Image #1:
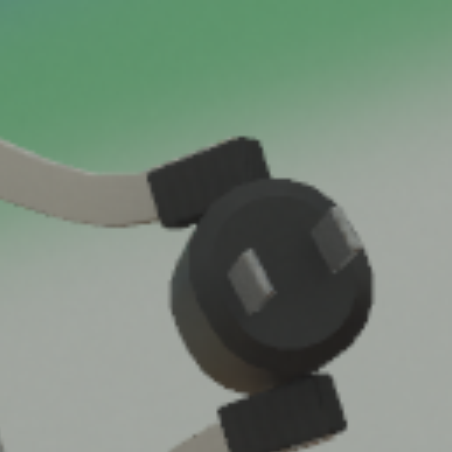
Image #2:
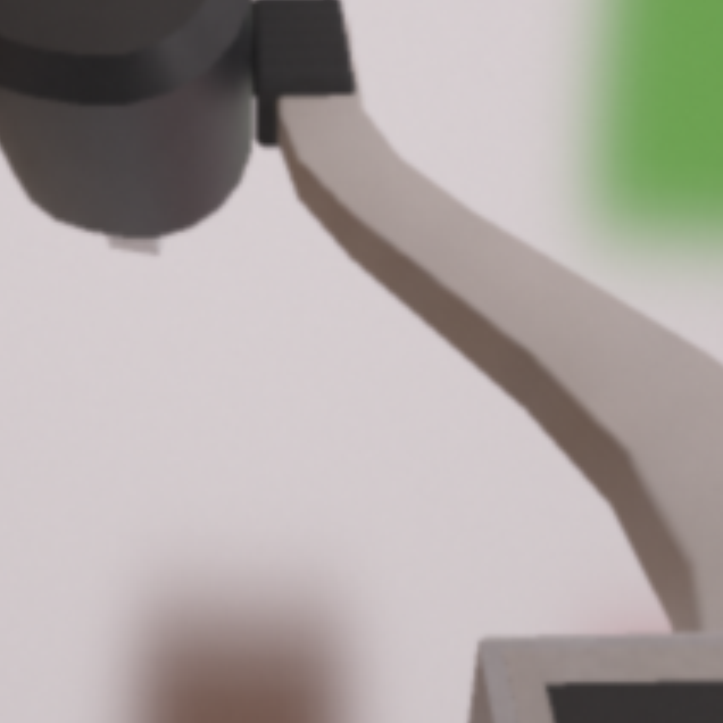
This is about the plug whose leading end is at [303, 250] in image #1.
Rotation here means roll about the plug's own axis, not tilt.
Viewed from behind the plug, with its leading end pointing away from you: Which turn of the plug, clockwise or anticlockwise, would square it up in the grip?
anticlockwise
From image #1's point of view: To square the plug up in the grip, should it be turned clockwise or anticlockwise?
clockwise
